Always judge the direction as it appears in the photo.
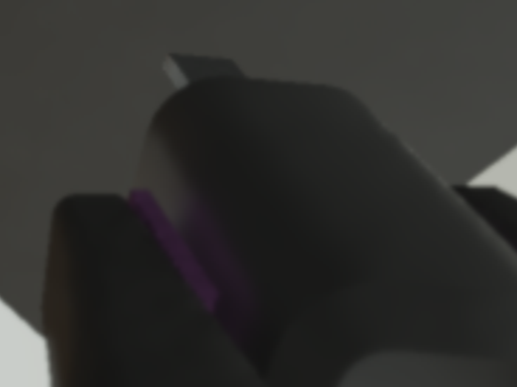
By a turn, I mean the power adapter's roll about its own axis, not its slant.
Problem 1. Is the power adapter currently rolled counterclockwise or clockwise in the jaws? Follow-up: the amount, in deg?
6° clockwise
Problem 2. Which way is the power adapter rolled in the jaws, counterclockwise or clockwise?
clockwise
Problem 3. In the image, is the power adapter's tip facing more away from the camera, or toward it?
away
